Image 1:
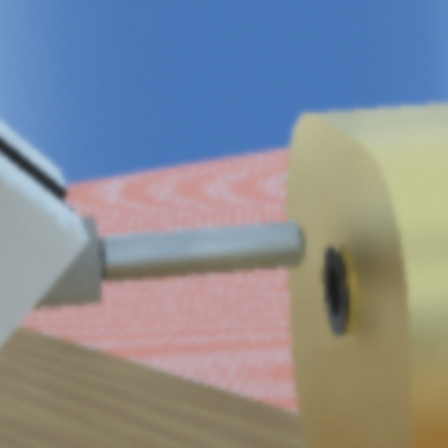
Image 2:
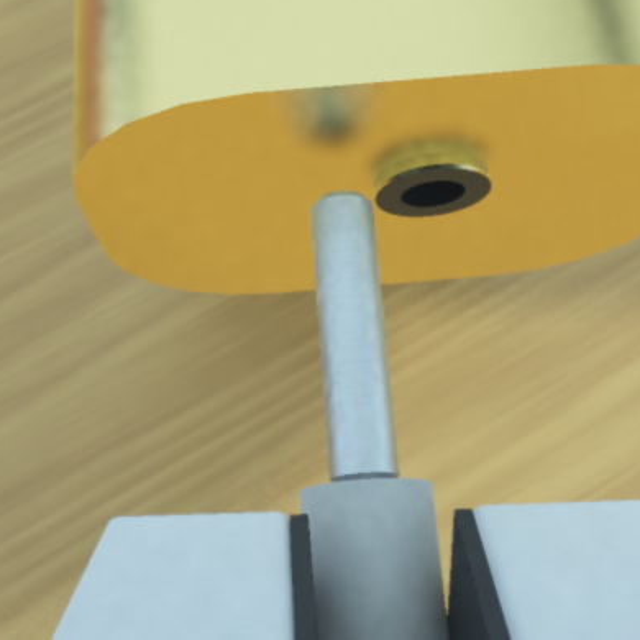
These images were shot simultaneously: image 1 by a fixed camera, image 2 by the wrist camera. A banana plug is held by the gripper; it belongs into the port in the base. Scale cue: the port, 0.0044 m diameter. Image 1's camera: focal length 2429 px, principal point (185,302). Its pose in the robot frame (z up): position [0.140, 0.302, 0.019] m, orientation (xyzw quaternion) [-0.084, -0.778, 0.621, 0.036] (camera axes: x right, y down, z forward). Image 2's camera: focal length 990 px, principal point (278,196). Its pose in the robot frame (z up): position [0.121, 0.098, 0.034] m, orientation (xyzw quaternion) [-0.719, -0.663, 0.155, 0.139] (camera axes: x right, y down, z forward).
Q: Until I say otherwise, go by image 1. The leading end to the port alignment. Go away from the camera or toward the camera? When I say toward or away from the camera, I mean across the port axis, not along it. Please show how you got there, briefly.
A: Image 1: leading end at (302,243), port at (334,291)
Image 2: leading end at (340,199), port at (433,193)
Let g be the gap along the axis, d the offset away from image 1's camera, and s the offset downward in image 1
s ≈ -4.3 mm
In image 1 it looks 2.4 mm out along the axis: 0.98 g + 0.22 d = 2.4
In image 2 it looks -5.8 mm across the axis (right is positive): -1.0 d + 0.06 s = -5.8
Solving: g = 1.2 mm, d = 5.5 mm
Final answer: toward

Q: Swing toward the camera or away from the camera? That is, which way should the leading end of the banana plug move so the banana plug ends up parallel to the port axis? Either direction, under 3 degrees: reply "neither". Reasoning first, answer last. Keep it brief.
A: Leading end at (302,243)
10 mm back along its center line: (188,252)
If it were straight, that would be at (188,252)
The difference has a component of 0.4 px away from the camera
At about 1.91 px/mm, that's 0.4 / 1.91 = 0.2 mm
Its back end leans asin(0.2 / 10) = 1° that way, so its leading end points toward the camera
Final answer: neither
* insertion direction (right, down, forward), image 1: [0.98, -0.09, 0.16]
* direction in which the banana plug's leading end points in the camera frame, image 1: [0.99, -0.08, 0.14]
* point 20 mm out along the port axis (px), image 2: (478,500)
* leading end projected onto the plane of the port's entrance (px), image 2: (339,182)
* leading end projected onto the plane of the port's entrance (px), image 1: (315,242)

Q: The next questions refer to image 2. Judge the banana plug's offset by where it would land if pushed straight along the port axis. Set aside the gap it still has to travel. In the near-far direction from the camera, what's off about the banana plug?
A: It's too near the camera.

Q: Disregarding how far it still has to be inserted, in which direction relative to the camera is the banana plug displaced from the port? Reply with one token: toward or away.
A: toward
